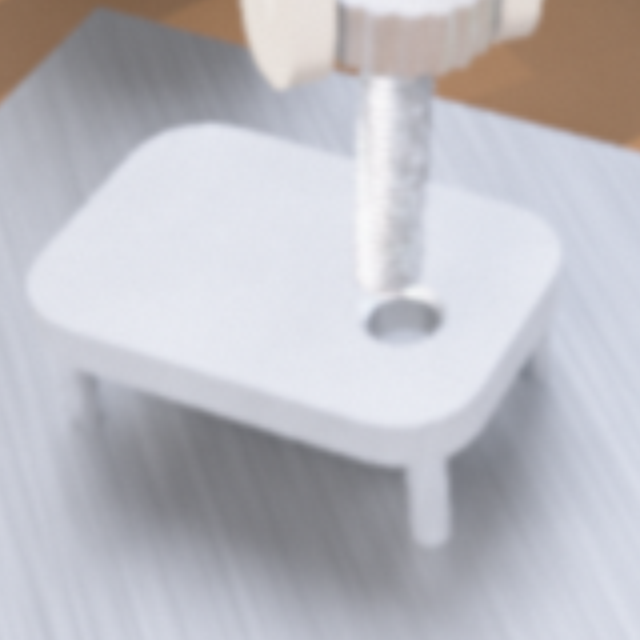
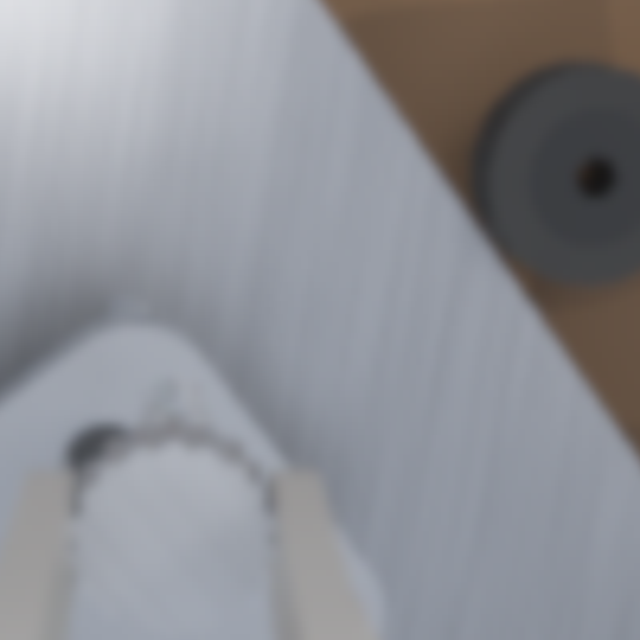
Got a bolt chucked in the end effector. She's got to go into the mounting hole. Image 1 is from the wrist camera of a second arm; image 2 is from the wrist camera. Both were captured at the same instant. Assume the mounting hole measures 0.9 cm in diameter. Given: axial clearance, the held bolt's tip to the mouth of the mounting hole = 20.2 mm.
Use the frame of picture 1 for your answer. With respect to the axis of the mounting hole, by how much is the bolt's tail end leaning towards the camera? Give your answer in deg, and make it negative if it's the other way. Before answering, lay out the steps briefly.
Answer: Tip at [388, 276]
30 mm back along its center line: [398, 52]
If it were straight, that would be at [368, 61]
The difference has a component of 9.0 px farther from the camera
At about 5.8 px/mm, that's 9.0 / 5.8 = 1.6 mm
Its tail end leans asin(1.6 / 30) = 3° that way, so its tip points closer to the camera
Final answer: -3
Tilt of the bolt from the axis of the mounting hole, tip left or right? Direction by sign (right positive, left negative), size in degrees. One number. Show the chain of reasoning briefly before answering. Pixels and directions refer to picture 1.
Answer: Tip at [388, 276]
30 mm back along its center line: [398, 52]
If it were straight, that would be at [368, 61]
The difference has a component of 29.9 px right
At about 9.69 px/mm, that's 29.9 / 9.69 = 3.1 mm
Its tail end leans asin(3.1 / 30) = 6° that way, so its tip points left
Final answer: -6
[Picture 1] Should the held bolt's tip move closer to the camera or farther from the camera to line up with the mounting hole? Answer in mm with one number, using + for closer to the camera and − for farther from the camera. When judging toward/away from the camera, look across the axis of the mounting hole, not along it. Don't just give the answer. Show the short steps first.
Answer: Picture 1: tip at [388, 276], mounting hole at [402, 315]
Picture 2: tip at [174, 407], mounting hole at [104, 461]
Let g be the gap along the axis, d the offset away from picture 1's camera, and s the offset to the right in picture 1
s ≈ -1.3 mm
In picture 1 it looks 4.5 mm out along the axis: 0.73 g + 0.68 d = 4.5
In picture 2 it looks 9.3 mm across the axis (right is positive): -0.55 d - 0.83 s = 9.3
Solving: g = 20.1 mm, d = -14.9 mm
Final answer: -14.9
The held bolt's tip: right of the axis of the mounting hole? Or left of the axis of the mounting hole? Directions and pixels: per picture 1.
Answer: left
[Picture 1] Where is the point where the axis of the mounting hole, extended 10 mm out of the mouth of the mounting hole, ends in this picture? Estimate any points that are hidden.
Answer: [397, 255]
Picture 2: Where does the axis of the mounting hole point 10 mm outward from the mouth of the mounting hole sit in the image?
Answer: [109, 487]
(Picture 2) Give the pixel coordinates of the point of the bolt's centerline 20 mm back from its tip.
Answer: [174, 465]
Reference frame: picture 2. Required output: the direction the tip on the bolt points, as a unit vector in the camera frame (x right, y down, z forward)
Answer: [-0.13, -0.21, 0.97]
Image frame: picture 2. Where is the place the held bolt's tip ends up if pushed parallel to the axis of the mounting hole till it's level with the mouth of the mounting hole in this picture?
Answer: [157, 362]
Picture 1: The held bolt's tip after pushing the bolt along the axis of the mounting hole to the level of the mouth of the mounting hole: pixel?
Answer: [399, 401]
